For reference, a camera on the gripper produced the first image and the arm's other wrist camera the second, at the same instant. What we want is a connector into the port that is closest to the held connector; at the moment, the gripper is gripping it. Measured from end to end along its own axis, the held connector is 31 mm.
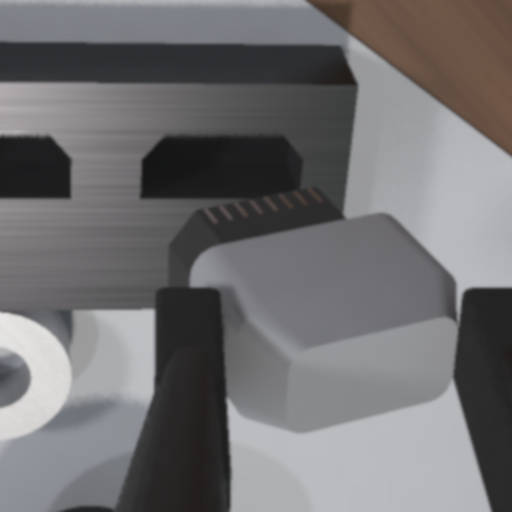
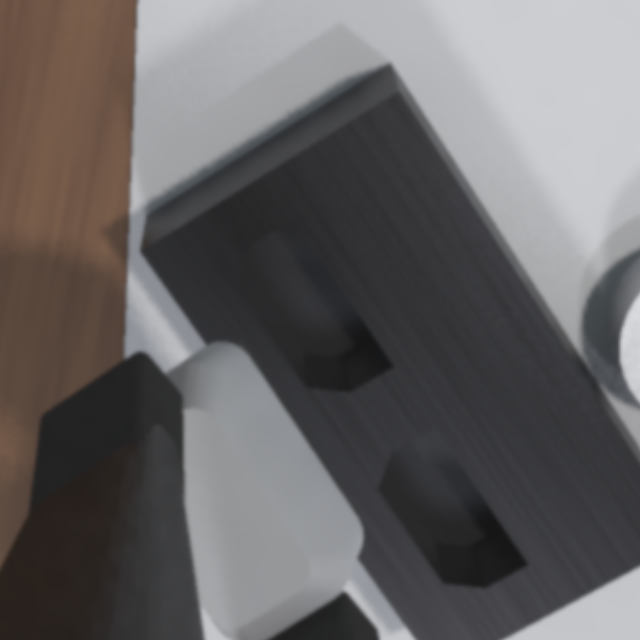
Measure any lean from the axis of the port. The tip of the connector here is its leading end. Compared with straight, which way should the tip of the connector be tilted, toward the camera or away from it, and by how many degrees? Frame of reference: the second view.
Toward the camera, 14°

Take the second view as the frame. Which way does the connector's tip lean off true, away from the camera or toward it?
Away

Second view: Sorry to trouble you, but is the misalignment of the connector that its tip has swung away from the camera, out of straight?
Yes

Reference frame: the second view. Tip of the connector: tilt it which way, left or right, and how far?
8° to the left

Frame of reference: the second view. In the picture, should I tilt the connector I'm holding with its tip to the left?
Yes

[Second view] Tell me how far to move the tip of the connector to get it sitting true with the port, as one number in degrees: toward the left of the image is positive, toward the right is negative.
8°

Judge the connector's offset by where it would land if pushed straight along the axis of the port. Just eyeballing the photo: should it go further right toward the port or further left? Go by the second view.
It should go further right.

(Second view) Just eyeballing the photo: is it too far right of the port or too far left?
It's too far left.

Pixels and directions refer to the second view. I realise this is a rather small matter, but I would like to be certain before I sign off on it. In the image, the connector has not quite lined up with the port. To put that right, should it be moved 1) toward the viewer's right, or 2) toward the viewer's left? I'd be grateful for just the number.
1

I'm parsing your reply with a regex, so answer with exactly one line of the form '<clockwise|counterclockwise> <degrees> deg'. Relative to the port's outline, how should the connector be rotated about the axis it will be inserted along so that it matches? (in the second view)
clockwise 3 deg

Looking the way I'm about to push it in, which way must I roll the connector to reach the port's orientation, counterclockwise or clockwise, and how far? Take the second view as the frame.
Clockwise, 3°.

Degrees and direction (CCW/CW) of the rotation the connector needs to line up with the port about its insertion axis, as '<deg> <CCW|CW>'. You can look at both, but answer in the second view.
3 CW

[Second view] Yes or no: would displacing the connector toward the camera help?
Yes
